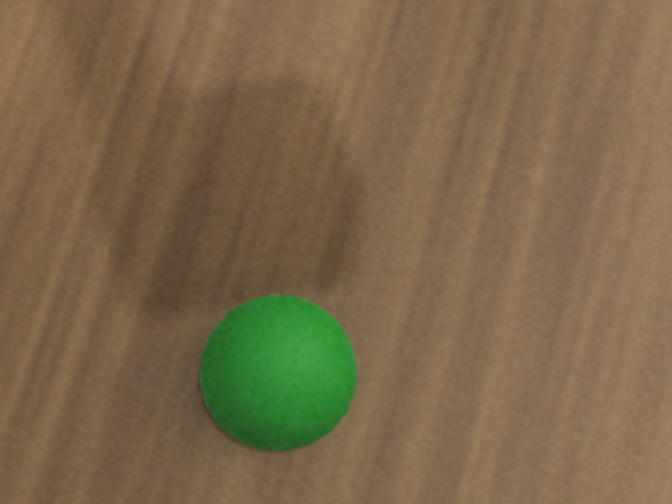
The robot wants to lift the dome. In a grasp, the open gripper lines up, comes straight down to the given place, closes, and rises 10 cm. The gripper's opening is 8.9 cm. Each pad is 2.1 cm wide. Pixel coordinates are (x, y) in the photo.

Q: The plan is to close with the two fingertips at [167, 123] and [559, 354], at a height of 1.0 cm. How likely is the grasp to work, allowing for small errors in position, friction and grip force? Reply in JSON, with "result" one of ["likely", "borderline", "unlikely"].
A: {"result": "unlikely"}
